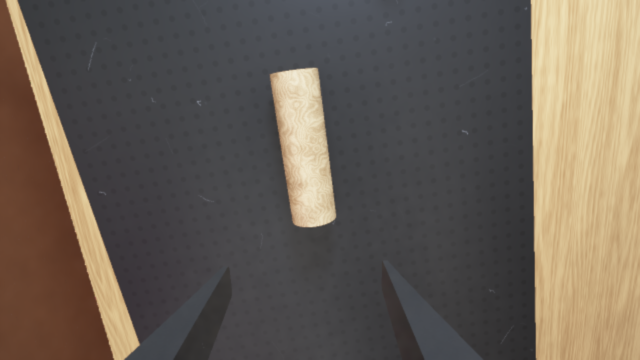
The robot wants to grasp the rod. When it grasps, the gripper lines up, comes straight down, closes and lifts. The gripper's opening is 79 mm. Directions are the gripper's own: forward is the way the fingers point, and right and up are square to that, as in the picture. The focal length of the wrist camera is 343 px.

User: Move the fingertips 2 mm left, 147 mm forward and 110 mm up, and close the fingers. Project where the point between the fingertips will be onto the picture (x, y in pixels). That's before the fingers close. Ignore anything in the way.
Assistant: [304, 73]

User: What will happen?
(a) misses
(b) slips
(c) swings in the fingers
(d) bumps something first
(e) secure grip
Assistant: e

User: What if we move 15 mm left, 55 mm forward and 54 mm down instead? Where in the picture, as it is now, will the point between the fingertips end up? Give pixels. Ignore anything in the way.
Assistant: [291, 304]

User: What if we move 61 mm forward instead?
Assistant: [309, 231]
